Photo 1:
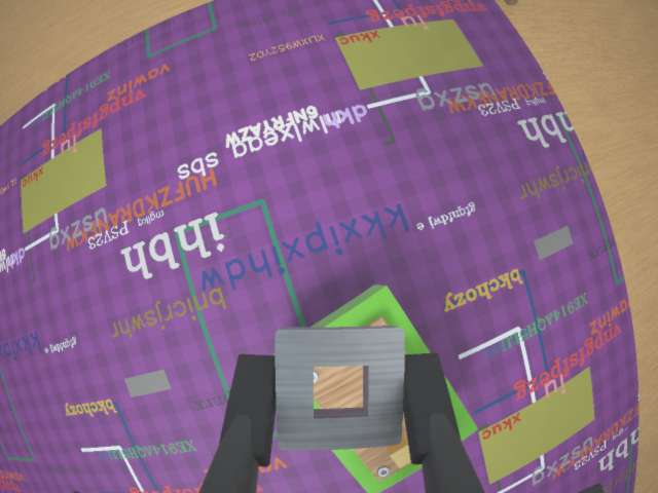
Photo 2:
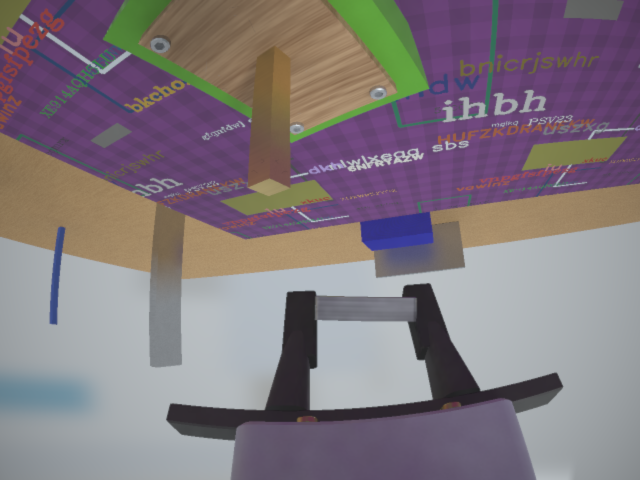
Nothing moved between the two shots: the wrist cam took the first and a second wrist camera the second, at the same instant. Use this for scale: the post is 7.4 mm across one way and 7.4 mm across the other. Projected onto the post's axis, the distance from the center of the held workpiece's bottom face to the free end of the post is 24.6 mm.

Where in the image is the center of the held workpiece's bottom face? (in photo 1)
(337, 384)
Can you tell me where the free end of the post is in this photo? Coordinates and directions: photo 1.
(403, 457)
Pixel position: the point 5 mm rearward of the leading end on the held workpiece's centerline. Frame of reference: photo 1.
(340, 390)
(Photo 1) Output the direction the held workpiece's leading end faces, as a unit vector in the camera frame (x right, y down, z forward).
[-0.08, 0.15, 0.98]
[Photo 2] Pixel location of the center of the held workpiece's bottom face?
(362, 297)
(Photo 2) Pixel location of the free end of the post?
(269, 187)
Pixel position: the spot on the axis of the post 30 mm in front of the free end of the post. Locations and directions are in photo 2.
(270, 314)
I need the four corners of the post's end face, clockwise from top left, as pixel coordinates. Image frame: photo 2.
(247, 187), (269, 178), (290, 188), (268, 196)
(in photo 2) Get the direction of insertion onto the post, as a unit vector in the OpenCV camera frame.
[-0.04, -0.97, 0.25]
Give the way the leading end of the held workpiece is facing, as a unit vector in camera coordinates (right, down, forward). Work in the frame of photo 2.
[0.04, -0.98, 0.20]
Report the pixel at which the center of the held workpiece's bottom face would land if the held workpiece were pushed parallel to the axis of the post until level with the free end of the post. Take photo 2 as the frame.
(357, 227)
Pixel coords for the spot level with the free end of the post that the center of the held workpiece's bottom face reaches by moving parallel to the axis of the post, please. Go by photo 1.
(335, 361)
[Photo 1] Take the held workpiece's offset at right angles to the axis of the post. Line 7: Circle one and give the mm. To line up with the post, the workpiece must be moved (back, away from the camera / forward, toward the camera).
Back, away from the camera, 42.8 mm
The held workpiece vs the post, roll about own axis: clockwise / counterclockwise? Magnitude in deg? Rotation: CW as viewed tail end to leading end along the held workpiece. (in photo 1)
33° clockwise
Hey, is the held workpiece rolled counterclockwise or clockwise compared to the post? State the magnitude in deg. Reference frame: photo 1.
33° clockwise
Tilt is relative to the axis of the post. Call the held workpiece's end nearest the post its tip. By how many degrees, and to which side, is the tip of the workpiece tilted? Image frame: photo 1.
5° to the left
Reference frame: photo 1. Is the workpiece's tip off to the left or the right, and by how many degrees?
The left, 5°
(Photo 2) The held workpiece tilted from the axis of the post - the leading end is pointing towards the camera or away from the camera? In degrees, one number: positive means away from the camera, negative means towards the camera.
-3
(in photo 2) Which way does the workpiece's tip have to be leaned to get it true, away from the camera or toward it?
Away
